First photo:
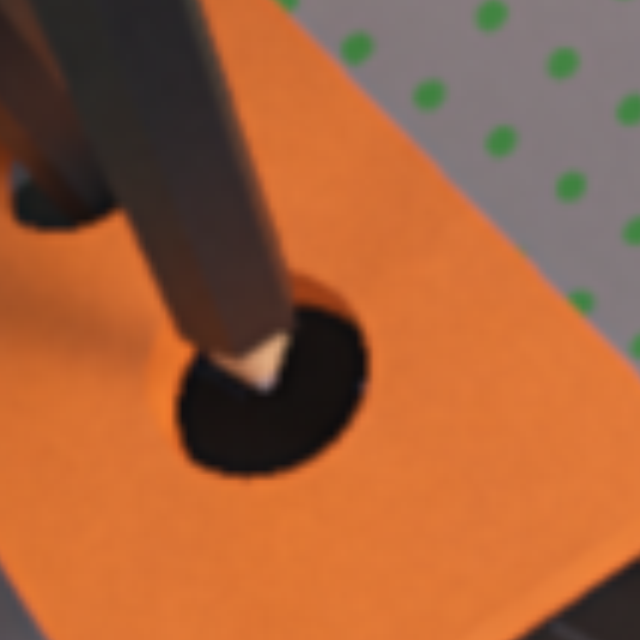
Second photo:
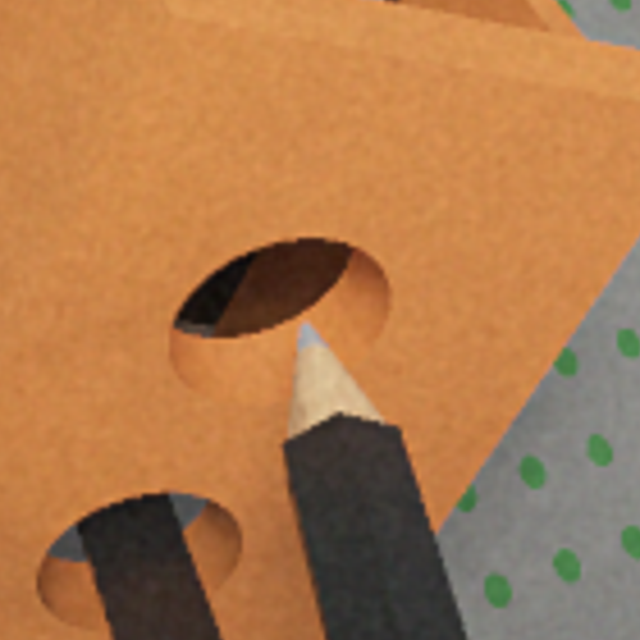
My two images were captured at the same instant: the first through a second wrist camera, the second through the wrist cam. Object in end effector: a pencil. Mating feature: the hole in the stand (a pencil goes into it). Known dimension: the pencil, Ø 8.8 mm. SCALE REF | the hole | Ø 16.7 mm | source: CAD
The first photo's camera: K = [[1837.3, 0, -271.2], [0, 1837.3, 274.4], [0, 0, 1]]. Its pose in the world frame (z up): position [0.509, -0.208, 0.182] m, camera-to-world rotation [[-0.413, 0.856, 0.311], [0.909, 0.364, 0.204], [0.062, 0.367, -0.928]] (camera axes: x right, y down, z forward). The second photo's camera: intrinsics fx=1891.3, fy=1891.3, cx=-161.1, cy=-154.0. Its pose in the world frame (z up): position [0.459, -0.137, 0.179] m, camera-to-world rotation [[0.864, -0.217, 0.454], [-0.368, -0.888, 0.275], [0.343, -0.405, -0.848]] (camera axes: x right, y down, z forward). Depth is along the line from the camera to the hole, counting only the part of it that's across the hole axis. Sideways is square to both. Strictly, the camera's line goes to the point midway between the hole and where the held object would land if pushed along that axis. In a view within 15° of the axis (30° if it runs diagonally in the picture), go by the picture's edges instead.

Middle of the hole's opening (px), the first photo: (255, 371)
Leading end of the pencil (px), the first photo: (264, 382)
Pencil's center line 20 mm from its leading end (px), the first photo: (209, 241)
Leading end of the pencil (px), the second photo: (305, 327)
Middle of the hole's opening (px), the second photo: (280, 324)
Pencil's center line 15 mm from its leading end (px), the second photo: (355, 501)
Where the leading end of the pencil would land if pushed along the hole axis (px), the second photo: (292, 301)
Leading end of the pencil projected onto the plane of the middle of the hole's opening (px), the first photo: (273, 394)

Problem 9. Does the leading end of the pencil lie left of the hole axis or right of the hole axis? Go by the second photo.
Right

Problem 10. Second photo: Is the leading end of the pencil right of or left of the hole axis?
Right

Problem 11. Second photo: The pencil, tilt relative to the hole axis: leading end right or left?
Right

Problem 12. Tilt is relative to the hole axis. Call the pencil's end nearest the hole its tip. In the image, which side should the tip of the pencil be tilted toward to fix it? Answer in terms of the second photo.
Left

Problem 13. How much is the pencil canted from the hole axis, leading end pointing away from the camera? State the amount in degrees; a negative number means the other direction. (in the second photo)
+4.2

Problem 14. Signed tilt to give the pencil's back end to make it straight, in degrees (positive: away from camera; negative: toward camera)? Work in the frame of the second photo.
+4.2°

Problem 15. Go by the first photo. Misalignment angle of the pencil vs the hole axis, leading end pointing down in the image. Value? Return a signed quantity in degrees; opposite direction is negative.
+6.1

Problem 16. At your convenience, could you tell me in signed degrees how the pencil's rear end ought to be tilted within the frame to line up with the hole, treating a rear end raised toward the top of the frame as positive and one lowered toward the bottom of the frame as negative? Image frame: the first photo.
-6.1°

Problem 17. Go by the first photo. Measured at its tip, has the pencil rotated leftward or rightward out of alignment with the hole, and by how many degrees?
Leftward, 6.5°

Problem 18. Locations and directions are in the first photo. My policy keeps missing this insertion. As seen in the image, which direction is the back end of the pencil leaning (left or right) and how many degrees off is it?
Right, 6.5 degrees
